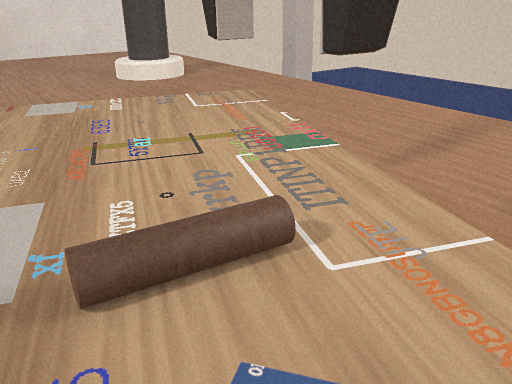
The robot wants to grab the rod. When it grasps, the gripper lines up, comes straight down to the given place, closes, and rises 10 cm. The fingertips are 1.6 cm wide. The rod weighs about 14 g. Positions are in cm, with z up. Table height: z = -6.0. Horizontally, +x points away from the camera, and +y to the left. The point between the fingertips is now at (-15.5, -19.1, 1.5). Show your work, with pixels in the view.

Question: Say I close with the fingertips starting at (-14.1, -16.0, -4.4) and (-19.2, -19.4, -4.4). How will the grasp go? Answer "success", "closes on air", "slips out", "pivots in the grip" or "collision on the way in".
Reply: Open fingertips: (204, 190) and (297, 252)
Their height above the table: 1.6 cm
Way in: clear.
The fingers overlap it by 0.3 cm from their tips.
They meet a corner or a slope.
That's too steep for friction to hold.
Answer: slips out
